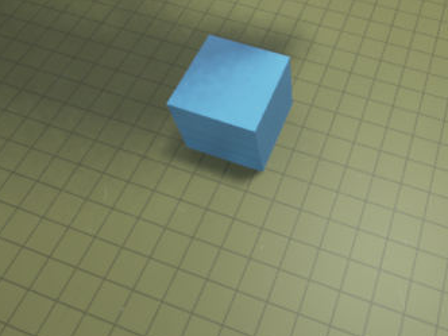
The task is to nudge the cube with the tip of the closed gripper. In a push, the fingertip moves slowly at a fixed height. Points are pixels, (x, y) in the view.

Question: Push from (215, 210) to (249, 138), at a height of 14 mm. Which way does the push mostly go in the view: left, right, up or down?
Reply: up

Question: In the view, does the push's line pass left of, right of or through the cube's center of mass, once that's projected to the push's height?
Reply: Right of it

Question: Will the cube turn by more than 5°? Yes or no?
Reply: Yes
